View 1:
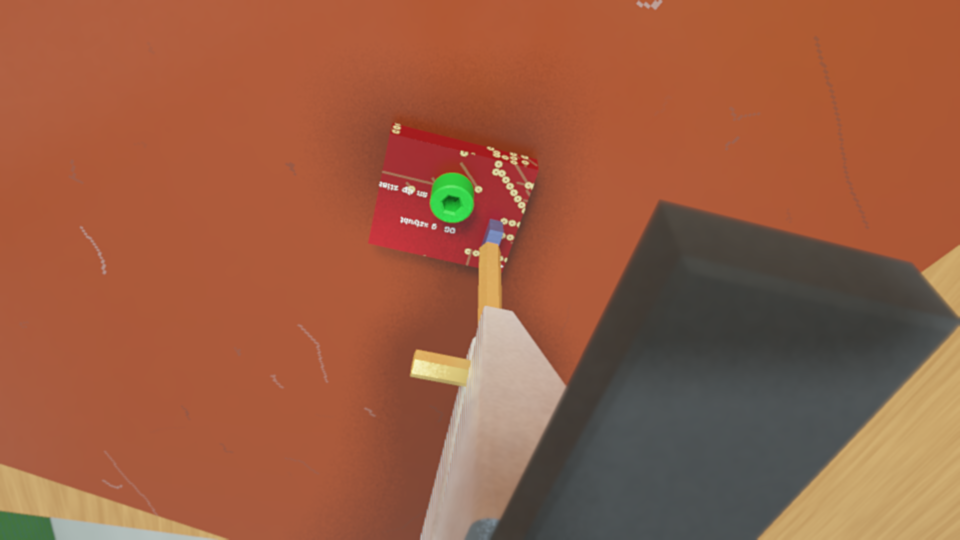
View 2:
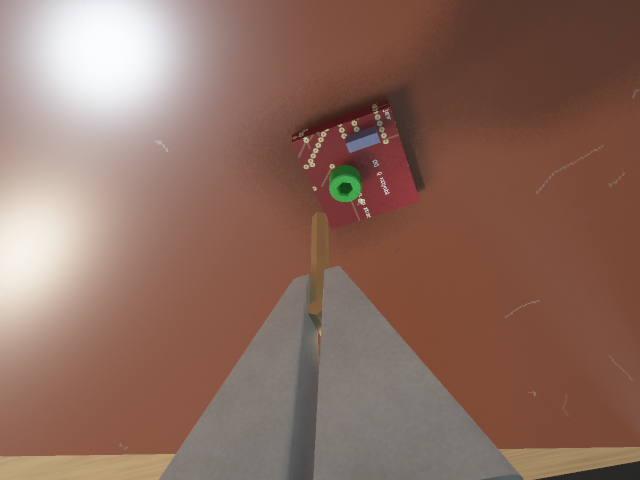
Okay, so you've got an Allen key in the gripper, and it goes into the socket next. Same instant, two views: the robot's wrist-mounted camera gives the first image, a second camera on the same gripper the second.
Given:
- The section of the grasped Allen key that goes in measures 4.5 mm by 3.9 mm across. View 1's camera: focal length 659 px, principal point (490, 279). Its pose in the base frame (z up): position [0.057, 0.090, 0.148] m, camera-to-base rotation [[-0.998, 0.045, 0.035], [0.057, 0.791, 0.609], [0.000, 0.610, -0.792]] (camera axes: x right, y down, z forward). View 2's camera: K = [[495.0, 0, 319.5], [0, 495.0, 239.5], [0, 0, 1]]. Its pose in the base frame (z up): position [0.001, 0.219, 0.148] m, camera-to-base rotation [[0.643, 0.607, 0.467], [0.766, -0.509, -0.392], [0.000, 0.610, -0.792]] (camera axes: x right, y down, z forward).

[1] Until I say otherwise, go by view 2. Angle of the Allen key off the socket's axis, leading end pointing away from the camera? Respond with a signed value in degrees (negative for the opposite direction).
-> 0.0
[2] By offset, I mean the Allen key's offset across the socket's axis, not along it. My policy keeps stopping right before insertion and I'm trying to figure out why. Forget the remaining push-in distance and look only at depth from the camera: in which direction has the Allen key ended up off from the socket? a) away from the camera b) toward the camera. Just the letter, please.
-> b
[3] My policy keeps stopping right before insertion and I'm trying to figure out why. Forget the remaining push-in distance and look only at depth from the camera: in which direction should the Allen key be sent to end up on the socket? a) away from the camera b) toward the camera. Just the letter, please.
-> a
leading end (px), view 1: (490, 249)
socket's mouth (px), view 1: (451, 205)
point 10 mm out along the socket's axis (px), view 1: (449, 228)
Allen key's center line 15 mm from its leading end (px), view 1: (490, 295)
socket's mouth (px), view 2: (345, 189)
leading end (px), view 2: (320, 217)
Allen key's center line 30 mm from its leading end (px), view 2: (320, 292)
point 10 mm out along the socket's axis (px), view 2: (347, 206)
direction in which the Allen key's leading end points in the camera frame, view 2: [0.00, -0.61, 0.79]
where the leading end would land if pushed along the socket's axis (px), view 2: (320, 174)
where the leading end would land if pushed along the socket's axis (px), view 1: (490, 192)
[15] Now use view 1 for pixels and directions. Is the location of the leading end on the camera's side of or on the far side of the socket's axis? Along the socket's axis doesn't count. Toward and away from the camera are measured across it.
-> camera's side
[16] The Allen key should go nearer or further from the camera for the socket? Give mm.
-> Further, 4.0 mm.
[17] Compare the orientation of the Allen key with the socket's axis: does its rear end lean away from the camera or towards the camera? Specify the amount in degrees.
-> 0.0°
